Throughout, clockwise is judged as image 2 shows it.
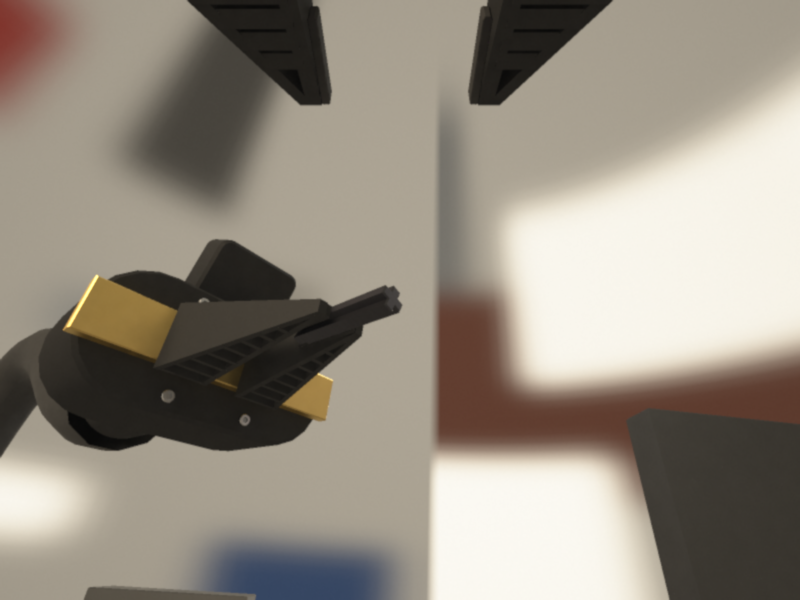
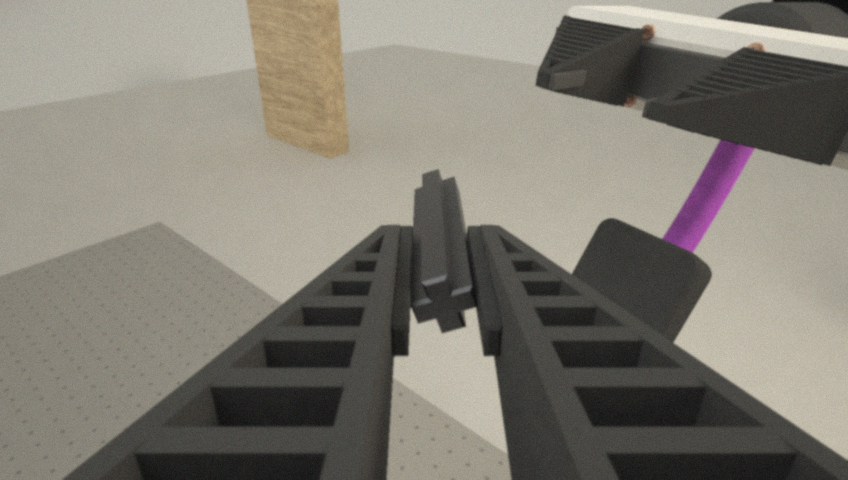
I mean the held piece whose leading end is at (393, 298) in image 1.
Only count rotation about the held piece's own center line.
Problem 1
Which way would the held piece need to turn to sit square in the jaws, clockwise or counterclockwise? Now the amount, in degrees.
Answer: clockwise, 19°
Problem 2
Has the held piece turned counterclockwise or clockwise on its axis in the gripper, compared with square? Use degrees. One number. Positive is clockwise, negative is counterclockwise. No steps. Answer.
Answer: -19
